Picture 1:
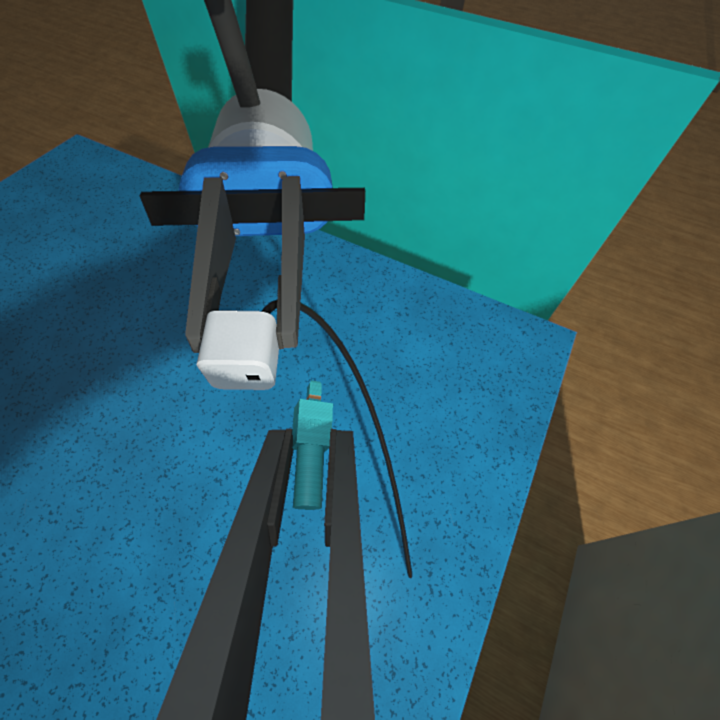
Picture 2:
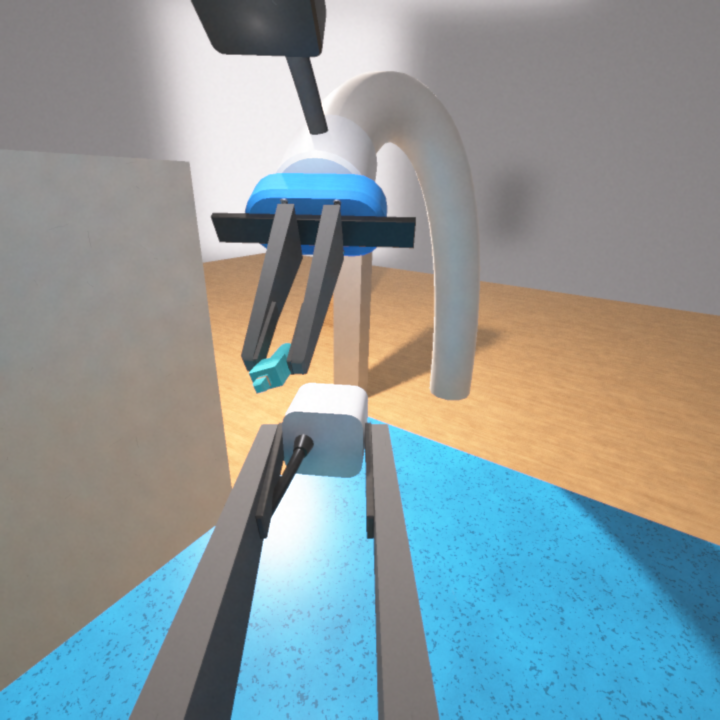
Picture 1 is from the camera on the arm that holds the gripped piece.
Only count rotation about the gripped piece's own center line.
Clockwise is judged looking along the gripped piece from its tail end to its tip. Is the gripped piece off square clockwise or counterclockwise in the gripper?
Clockwise
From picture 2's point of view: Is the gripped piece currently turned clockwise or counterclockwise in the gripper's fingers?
Counterclockwise
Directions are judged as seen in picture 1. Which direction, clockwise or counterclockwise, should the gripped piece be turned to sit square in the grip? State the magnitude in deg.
Counterclockwise, 18.9°
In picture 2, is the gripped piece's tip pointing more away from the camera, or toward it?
Toward
